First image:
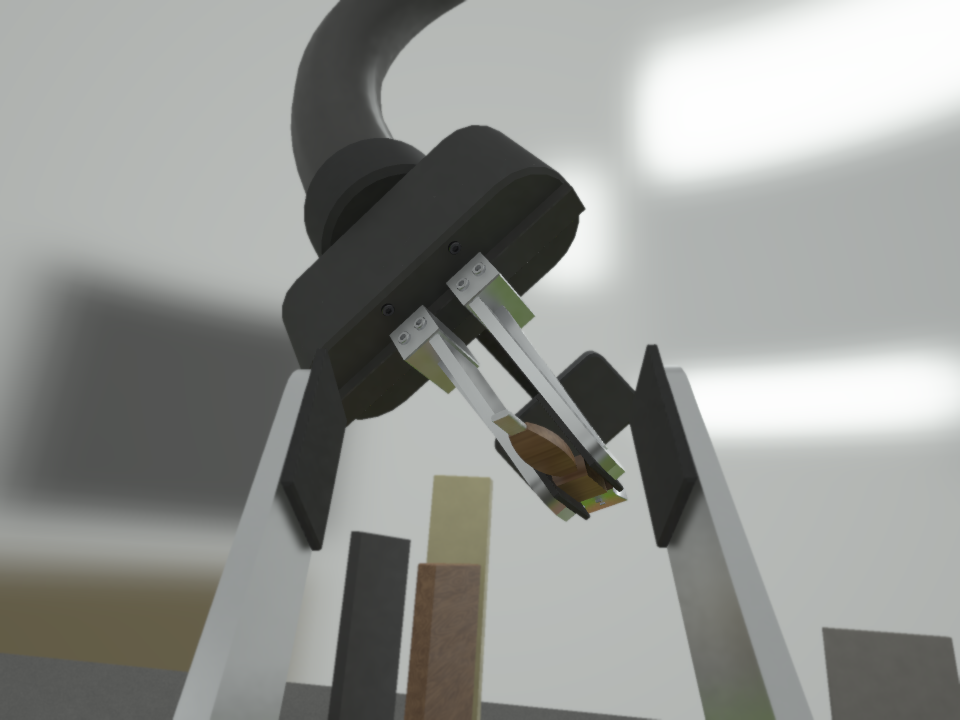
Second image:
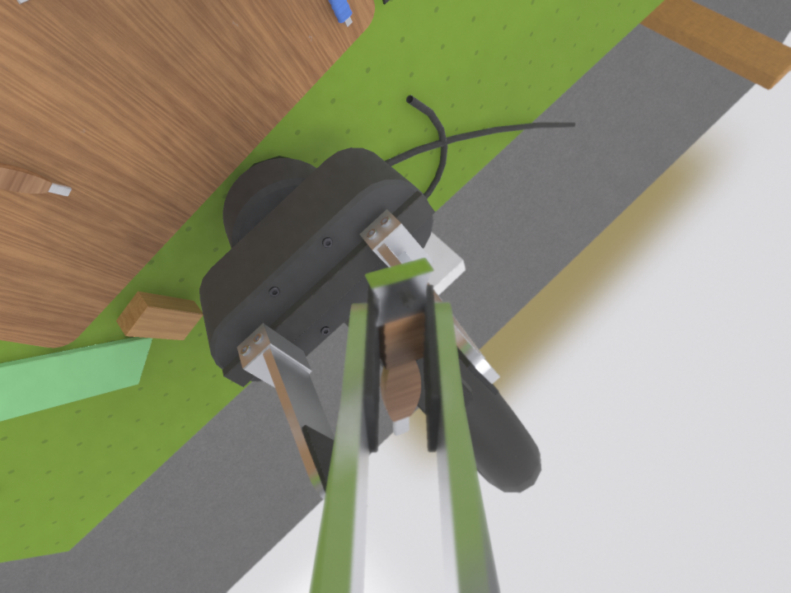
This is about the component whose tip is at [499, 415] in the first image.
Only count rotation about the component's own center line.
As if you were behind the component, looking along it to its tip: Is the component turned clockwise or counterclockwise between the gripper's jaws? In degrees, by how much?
Counterclockwise, 22 degrees
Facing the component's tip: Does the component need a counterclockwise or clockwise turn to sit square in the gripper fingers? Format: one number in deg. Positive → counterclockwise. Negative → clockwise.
22
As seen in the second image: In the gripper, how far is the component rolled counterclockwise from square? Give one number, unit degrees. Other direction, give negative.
22
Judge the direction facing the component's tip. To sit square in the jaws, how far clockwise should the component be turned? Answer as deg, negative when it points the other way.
-22
